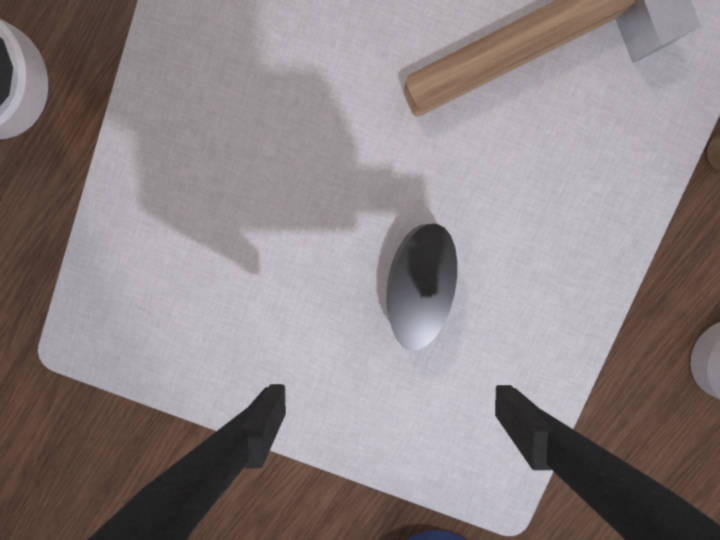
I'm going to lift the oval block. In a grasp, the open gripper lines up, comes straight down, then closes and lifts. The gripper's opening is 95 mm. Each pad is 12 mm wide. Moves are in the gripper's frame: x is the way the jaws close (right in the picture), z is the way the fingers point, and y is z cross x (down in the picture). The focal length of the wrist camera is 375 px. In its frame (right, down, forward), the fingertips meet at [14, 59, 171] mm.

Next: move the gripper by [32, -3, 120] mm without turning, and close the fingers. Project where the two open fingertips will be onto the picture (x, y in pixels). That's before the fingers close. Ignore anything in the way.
[360, 325] and [483, 325]

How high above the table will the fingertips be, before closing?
17 mm

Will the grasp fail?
No.

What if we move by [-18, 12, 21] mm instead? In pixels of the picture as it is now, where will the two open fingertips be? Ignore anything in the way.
[260, 404] and [444, 404]

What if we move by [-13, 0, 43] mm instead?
[278, 365] and [445, 366]

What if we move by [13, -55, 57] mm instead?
[326, 267] and [488, 267]

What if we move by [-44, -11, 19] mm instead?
[207, 362] and [394, 362]
